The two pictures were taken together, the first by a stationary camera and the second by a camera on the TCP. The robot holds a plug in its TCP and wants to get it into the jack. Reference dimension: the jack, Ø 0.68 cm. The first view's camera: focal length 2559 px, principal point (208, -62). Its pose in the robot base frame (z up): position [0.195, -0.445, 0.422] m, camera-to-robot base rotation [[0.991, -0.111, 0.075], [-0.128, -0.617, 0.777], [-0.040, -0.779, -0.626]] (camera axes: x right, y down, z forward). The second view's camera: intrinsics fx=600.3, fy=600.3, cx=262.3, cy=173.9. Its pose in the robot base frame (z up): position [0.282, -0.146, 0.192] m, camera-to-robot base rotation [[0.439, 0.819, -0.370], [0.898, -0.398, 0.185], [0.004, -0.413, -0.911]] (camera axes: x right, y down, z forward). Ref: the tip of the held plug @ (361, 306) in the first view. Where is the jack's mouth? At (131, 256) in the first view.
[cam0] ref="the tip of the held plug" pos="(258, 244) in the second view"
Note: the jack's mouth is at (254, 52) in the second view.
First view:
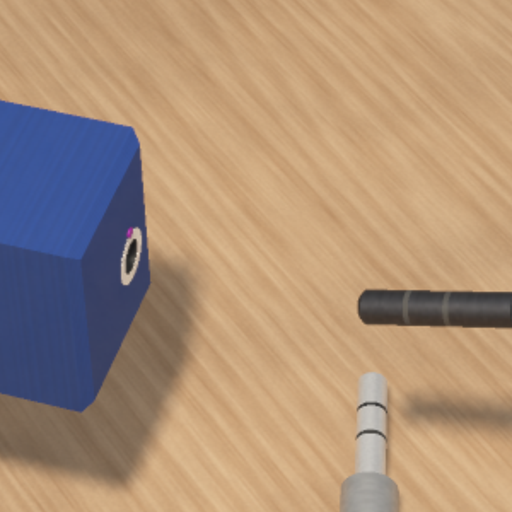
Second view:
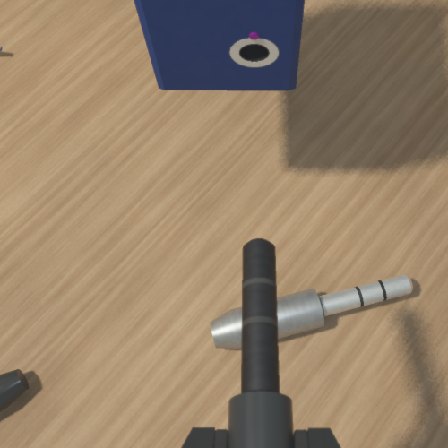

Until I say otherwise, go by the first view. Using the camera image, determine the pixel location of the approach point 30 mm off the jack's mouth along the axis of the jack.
(286, 290)
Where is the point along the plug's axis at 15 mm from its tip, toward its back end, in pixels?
(440, 308)
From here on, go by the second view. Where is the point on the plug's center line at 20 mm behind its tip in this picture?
(259, 343)
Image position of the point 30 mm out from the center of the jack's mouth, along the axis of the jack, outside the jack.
(253, 176)
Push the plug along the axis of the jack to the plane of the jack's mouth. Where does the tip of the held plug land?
(259, 56)
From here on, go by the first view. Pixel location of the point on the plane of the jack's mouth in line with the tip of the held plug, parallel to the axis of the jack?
(133, 257)
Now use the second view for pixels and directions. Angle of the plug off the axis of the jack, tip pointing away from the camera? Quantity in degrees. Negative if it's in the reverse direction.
+15
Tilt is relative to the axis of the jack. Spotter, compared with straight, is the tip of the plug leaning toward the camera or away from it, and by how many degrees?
Away from the camera, 15°
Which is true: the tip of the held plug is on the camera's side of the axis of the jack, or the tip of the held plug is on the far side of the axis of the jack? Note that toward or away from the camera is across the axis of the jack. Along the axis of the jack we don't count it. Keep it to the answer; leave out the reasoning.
Far side
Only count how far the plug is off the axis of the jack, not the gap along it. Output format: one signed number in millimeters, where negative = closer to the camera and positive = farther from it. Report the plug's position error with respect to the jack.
1.2
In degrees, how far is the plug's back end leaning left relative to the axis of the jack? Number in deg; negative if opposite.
0
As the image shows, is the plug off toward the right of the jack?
Yes
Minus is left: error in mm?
1.1 mm
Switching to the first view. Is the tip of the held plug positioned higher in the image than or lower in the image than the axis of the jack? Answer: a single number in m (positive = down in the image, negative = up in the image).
0.0000
